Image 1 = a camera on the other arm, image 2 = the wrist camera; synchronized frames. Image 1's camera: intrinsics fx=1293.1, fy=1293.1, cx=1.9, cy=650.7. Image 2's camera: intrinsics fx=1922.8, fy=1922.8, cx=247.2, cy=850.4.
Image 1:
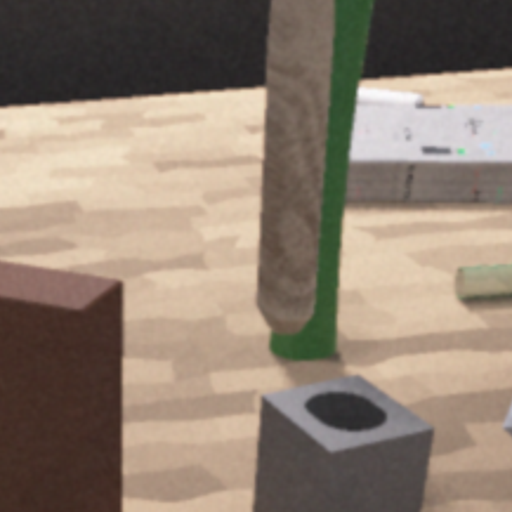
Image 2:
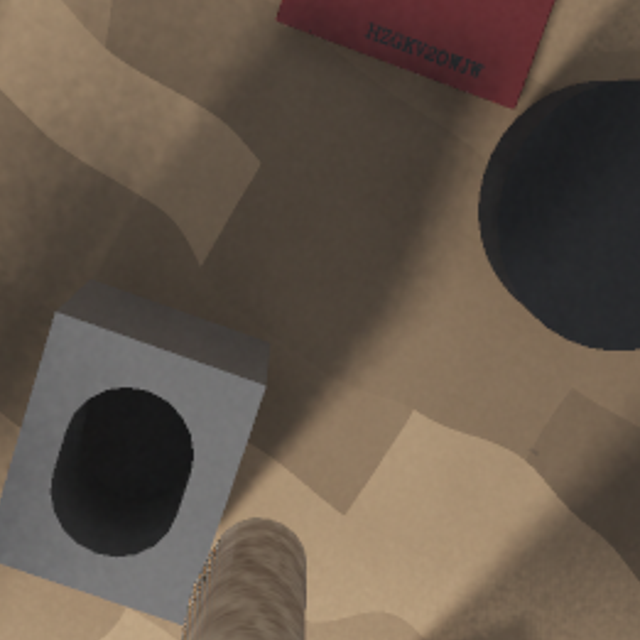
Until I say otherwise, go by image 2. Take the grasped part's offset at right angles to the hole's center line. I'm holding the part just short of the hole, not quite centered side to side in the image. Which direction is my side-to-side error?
Rightward.
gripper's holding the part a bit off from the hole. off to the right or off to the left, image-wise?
to the right
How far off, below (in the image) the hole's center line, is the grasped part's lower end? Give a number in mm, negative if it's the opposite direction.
+6.4
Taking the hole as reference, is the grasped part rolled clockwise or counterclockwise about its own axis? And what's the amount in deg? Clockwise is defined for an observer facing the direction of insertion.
Clockwise, 10 deg
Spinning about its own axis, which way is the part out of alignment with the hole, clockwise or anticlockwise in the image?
It's out clockwise.
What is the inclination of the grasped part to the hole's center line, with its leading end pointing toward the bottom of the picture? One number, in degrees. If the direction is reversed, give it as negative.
-2
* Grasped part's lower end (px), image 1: (283, 326)
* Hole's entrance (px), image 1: (345, 411)
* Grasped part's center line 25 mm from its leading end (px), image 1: (290, 202)
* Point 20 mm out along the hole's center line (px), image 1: (355, 323)
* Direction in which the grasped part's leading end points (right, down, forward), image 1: [0.07, 0.82, 0.57]
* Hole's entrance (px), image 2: (121, 473)
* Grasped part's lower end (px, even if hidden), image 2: (249, 573)
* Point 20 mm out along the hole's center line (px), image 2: (106, 508)
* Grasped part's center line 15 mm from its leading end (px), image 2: (244, 614)
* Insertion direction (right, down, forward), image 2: [0.02, -0.37, 0.93]
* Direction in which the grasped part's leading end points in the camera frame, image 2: [0.03, -0.40, 0.91]
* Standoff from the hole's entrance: 22.1 mm
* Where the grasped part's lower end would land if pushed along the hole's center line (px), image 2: (253, 529)
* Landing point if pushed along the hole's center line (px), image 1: (275, 423)
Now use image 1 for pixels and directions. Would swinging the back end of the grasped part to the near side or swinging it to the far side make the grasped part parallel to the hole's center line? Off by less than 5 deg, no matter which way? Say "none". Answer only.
none
